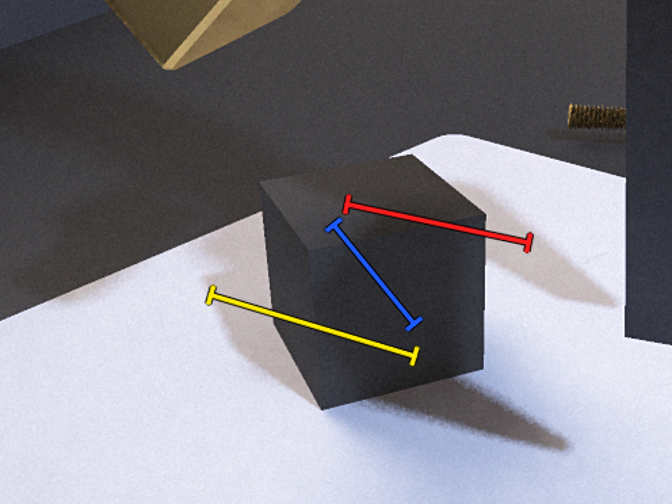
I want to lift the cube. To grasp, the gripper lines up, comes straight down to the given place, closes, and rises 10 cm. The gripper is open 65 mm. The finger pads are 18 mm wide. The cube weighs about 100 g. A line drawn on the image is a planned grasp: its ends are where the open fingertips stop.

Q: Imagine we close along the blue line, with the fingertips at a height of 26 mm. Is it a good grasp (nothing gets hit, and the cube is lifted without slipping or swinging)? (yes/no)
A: yes
